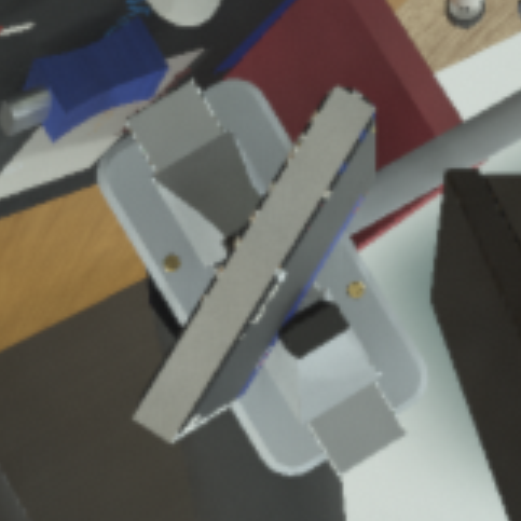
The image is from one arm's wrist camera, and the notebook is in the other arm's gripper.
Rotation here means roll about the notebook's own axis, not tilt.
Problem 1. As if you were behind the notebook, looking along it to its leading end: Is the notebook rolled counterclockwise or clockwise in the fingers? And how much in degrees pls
Clockwise, 28°
